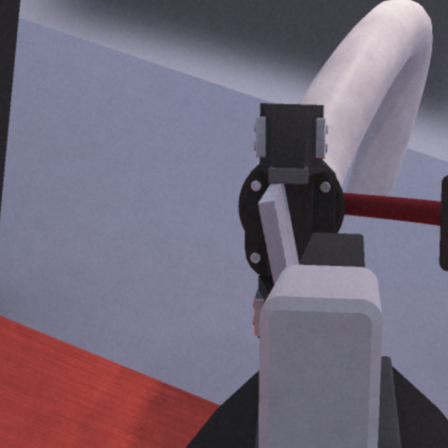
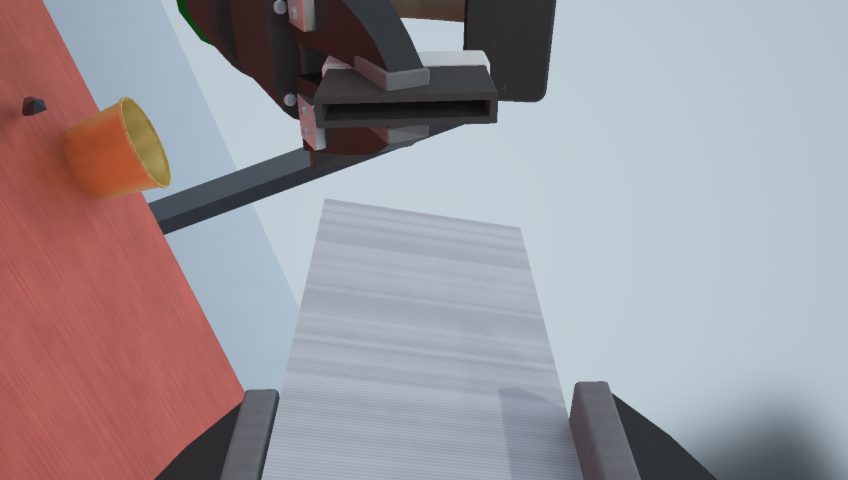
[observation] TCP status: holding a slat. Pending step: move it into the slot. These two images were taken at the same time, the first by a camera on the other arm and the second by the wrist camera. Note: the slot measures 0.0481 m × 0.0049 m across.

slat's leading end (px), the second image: (422, 219)
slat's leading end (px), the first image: (283, 293)
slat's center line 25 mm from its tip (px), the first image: (286, 271)

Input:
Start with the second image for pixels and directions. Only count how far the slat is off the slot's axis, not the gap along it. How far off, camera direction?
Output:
14 mm too far from the camera.

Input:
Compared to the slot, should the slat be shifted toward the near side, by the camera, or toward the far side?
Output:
Toward the near side, 14 mm.
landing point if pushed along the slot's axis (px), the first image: (256, 351)

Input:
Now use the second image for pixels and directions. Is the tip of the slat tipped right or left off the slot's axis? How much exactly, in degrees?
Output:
1° right

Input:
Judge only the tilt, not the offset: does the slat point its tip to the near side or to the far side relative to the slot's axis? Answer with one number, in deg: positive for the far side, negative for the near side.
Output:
-6
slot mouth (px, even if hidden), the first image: (333, 372)

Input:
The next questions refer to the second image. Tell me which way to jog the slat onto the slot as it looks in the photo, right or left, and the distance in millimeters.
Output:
Left, 4 millimeters

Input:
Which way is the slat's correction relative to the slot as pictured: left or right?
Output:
Left
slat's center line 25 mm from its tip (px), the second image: (424, 284)

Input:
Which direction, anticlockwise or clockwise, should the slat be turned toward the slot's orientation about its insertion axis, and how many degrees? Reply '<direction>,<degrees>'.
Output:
anticlockwise,12

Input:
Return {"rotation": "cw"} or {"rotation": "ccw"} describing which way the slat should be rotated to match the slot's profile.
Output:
{"rotation": "ccw"}

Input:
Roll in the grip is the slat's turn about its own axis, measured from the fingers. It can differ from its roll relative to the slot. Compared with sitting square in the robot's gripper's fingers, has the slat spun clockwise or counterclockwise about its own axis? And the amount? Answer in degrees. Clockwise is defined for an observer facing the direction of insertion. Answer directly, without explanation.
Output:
12° clockwise
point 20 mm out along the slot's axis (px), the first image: (337, 336)
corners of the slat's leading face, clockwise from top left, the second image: (324, 197), (519, 226), (515, 240), (323, 212)
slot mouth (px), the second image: (406, 110)
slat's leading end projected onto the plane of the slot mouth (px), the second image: (419, 157)
